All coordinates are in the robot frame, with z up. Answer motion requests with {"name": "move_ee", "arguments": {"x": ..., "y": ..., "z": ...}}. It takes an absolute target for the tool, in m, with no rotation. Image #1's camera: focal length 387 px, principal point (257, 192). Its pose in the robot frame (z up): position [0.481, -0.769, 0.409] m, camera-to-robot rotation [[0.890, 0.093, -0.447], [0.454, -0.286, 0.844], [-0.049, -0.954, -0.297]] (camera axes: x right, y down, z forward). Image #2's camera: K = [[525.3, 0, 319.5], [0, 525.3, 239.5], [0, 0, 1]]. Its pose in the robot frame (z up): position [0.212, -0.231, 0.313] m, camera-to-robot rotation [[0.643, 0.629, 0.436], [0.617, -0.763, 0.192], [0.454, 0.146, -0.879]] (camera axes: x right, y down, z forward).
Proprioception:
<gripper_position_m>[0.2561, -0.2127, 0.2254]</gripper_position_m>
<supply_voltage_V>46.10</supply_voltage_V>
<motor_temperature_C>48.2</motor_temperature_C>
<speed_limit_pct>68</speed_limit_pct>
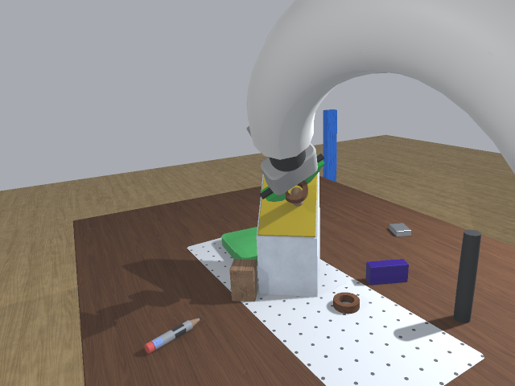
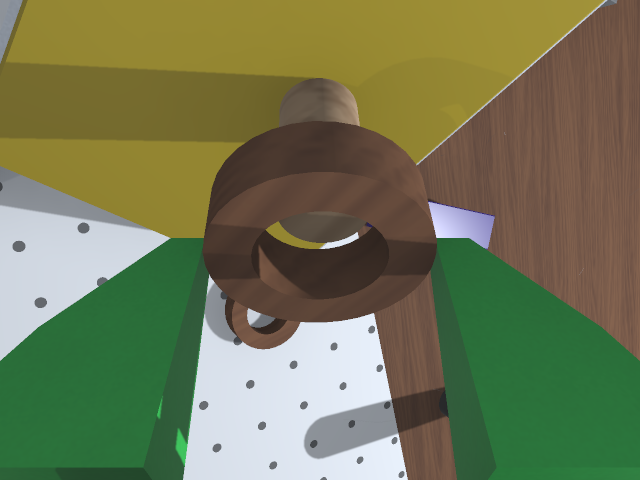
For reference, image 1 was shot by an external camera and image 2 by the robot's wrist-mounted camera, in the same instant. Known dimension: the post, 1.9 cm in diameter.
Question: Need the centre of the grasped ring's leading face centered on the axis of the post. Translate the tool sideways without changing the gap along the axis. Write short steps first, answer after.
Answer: Now at [0.2561, -0.2127, 0.2254]
Move by [0.0016, 0.0002, -0.0003]
x: 0.2561 + 0.0016 = 0.2577
y: -0.2127 + 0.0002 = -0.2125
z: 0.2254 - 0.0003 = 0.2251
Answer: {"name": "move_ee", "arguments": {"x": 0.2577, "y": -0.2125, "z": 0.2251}}
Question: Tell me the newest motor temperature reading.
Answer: 48.2 C
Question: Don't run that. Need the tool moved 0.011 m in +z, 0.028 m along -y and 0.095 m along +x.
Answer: {"name": "move_ee", "arguments": {"x": 0.3511, "y": -0.2407, "z": 0.2364}}
